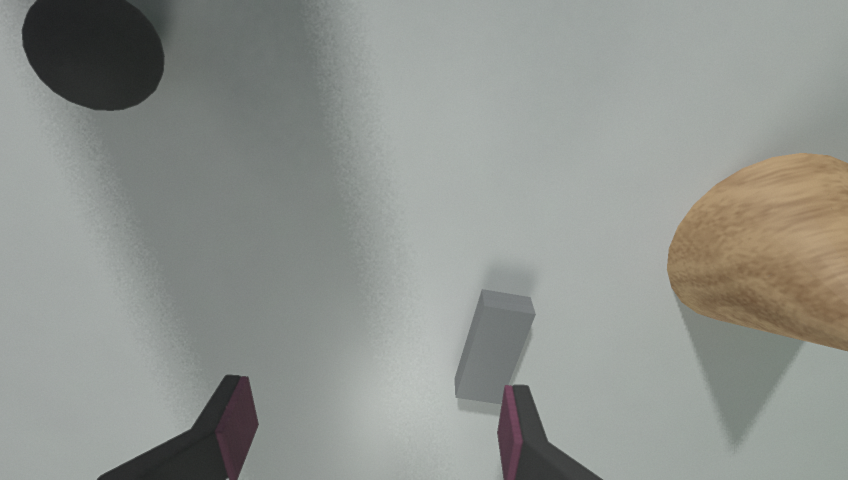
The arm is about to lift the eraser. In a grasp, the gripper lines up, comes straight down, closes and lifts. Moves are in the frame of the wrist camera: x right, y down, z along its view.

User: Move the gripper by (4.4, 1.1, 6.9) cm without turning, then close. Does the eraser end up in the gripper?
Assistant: Yes
